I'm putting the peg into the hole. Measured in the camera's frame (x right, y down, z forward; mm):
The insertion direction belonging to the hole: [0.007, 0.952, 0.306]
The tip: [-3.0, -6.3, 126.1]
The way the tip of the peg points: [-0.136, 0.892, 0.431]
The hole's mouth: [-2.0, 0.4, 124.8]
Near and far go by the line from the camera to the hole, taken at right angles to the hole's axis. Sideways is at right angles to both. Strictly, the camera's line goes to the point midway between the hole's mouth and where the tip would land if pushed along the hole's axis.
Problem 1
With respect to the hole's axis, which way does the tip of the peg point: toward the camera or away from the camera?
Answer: away
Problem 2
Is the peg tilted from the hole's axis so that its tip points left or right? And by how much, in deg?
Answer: left, 8°
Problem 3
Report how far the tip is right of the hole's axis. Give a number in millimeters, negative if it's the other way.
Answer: -1
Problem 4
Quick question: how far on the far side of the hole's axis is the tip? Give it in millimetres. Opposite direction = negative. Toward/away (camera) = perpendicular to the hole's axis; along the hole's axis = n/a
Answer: 3
